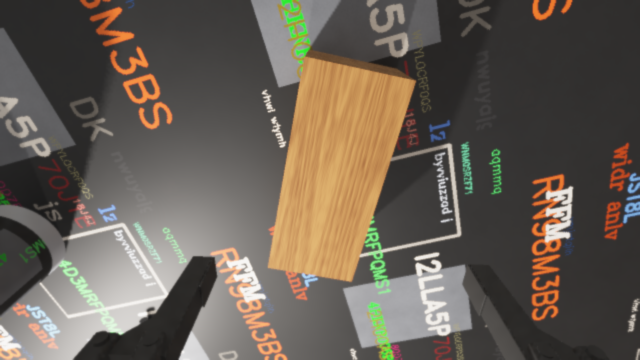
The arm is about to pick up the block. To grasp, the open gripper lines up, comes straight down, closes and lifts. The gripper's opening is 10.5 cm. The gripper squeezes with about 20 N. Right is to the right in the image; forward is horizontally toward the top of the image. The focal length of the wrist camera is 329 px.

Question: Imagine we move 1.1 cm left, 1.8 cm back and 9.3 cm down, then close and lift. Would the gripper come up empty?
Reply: No
